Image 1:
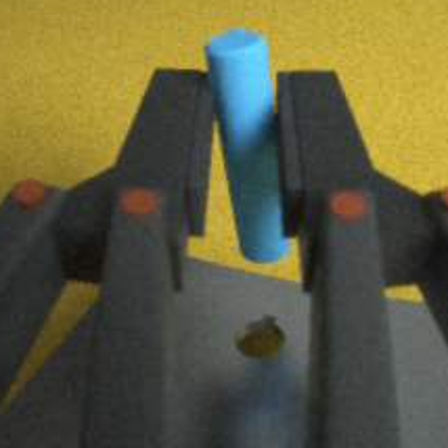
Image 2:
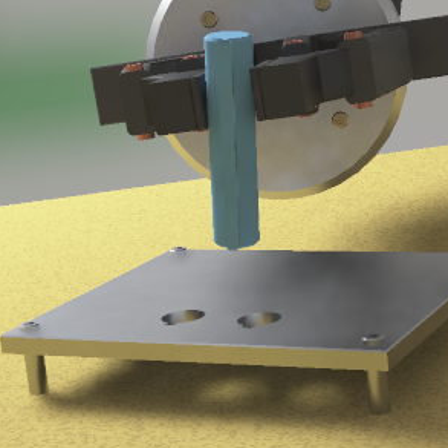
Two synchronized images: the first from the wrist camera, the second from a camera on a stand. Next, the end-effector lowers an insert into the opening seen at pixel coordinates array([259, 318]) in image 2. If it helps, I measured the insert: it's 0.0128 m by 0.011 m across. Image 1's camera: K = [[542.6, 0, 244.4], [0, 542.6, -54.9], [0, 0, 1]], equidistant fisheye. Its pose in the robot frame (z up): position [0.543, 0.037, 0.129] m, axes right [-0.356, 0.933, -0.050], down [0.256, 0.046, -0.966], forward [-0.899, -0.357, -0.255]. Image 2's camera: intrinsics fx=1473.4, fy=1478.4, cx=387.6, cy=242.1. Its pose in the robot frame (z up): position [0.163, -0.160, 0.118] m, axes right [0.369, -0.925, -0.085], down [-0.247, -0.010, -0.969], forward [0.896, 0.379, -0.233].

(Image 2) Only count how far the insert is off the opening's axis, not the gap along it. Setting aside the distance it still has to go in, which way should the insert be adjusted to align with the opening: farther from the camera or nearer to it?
Farther
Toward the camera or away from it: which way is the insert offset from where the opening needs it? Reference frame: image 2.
Toward
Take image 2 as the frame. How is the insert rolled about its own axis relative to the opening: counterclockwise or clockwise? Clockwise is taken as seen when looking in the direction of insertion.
counterclockwise
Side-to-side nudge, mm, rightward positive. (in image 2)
3 mm
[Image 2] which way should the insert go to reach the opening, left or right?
right
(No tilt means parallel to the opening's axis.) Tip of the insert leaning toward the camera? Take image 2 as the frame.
No
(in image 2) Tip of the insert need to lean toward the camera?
Yes
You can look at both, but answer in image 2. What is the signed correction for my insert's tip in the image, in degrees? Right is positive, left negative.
4°
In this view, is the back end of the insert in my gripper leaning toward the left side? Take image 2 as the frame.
No
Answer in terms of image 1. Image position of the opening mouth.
x=259, y=339
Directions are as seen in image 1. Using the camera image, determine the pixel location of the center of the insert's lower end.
x=265, y=249
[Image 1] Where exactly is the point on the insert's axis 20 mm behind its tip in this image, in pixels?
x=254, y=177
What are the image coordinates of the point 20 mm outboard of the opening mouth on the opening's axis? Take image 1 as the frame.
x=256, y=288
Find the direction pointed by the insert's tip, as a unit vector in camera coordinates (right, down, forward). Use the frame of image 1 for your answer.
[0.13, 0.98, 0.18]
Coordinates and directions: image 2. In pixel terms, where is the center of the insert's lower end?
x=236, y=242
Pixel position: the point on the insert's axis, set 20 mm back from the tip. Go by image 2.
x=233, y=161
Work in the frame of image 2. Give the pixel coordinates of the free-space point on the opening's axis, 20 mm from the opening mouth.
x=250, y=240
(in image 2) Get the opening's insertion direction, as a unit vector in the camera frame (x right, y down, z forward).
[0.09, 0.97, 0.23]
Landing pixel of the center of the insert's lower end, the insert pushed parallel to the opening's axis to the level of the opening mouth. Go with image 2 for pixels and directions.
x=246, y=331
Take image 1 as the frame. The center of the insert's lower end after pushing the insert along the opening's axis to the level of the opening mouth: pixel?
x=268, y=307
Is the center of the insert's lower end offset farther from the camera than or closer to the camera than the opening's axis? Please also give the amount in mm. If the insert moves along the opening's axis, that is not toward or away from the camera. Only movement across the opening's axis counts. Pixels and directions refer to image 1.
10 mm farther
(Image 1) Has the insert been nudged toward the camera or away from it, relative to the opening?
Away from it
